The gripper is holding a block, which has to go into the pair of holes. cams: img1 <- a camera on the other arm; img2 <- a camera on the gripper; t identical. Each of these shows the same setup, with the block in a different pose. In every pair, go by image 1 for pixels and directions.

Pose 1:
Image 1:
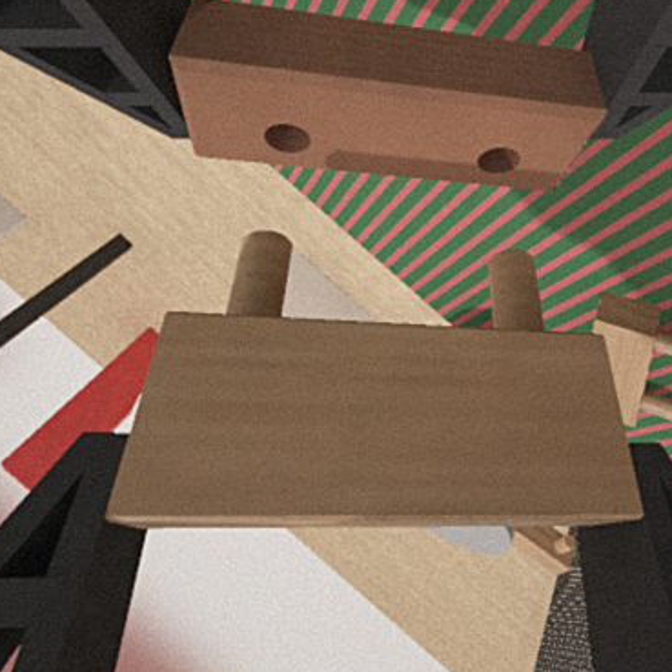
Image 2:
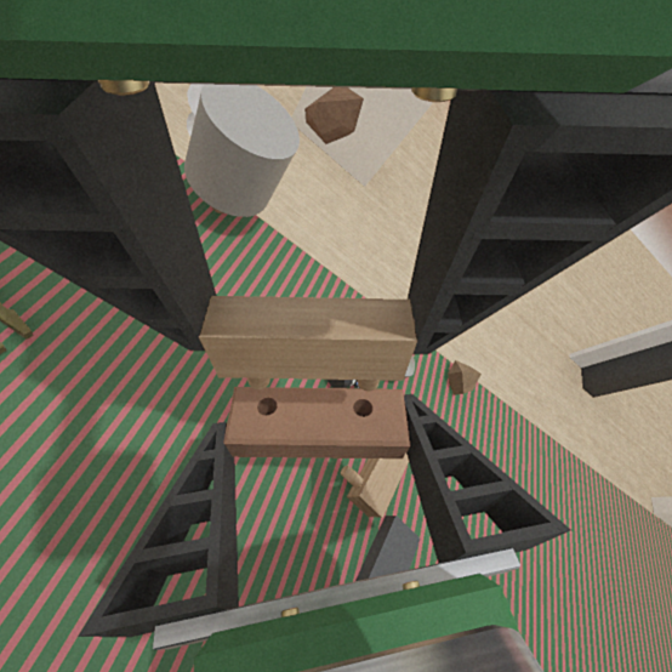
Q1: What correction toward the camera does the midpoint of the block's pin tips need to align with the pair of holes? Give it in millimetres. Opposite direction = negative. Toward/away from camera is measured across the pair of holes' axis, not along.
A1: 0.0
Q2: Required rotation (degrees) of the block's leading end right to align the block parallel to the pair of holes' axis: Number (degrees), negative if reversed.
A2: 0.0
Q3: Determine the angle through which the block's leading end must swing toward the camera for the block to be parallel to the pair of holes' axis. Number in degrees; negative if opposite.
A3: 0.0
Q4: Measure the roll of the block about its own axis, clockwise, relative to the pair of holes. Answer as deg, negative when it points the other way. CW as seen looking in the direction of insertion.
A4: 0.0
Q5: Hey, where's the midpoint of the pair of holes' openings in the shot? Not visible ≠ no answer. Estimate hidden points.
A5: (396, 150)
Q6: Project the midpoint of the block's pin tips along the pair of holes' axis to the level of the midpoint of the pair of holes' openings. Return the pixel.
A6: (396, 150)

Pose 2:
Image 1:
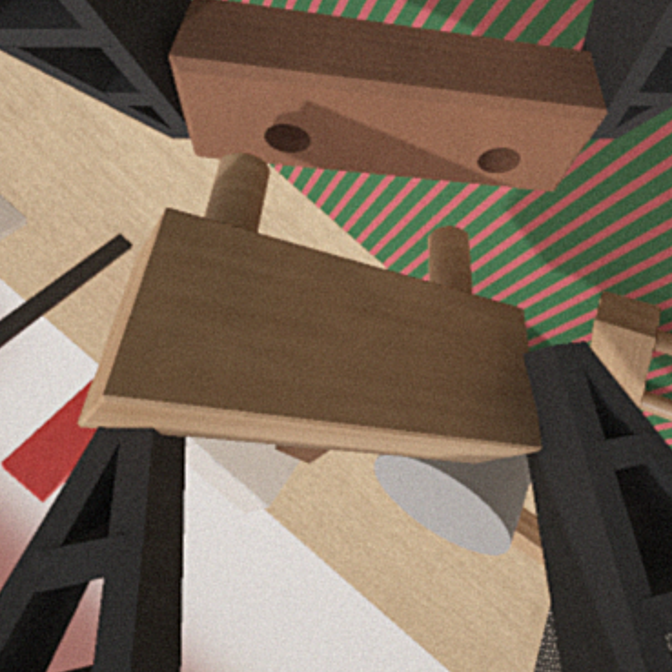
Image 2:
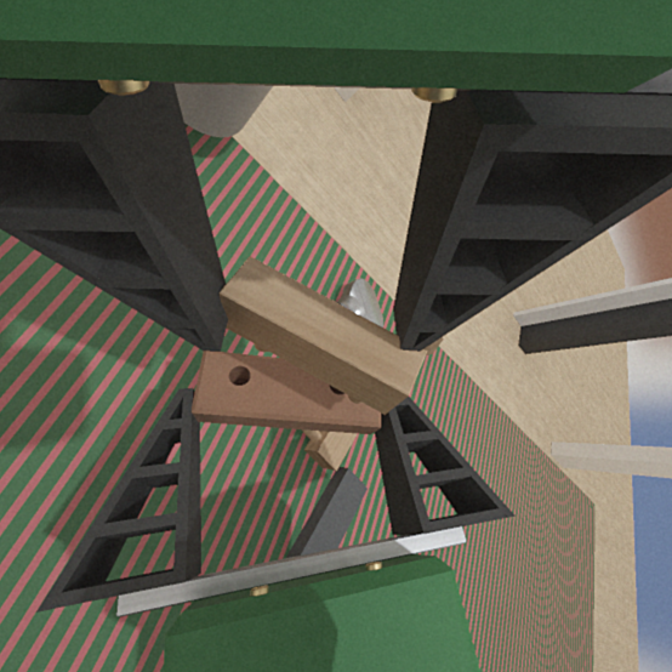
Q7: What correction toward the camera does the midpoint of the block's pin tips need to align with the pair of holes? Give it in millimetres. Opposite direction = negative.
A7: 0.8
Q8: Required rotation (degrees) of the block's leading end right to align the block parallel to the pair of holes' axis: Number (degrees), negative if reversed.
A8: 0.0
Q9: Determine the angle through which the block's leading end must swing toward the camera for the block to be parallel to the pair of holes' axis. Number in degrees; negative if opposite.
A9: 0.0
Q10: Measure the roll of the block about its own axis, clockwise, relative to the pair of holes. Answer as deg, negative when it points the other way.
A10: 24.7
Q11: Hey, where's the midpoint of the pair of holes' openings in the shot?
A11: (396, 150)
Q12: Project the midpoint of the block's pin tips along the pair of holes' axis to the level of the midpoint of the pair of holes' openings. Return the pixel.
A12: (361, 151)
